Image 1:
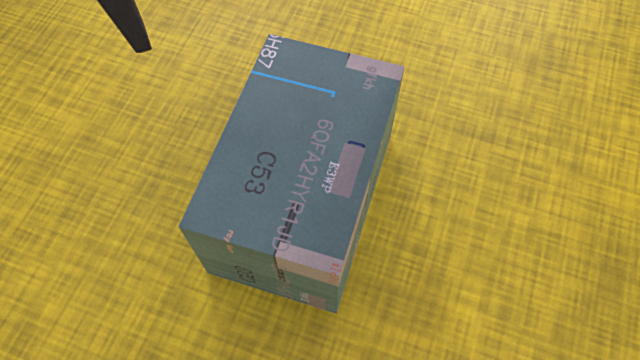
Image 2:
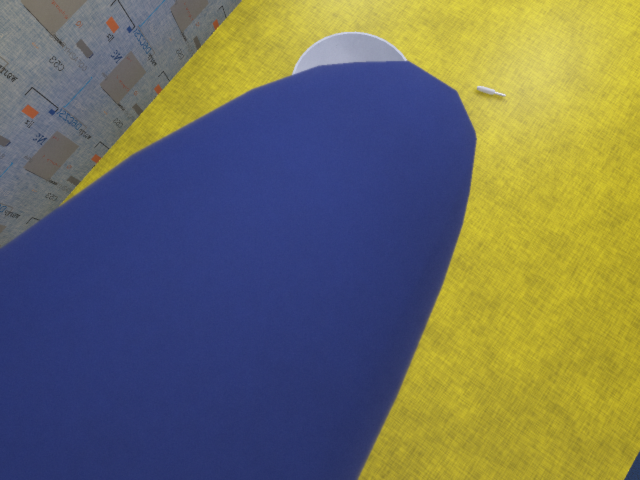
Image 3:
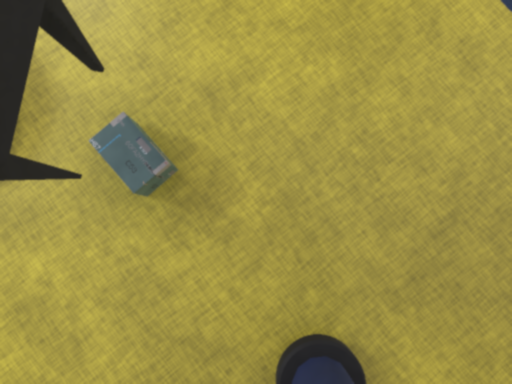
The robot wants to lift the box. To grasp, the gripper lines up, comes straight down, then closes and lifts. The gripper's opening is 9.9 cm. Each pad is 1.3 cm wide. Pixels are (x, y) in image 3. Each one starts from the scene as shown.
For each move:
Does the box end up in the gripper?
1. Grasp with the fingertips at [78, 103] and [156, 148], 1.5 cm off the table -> No.
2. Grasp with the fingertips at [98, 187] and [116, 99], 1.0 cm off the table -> No.
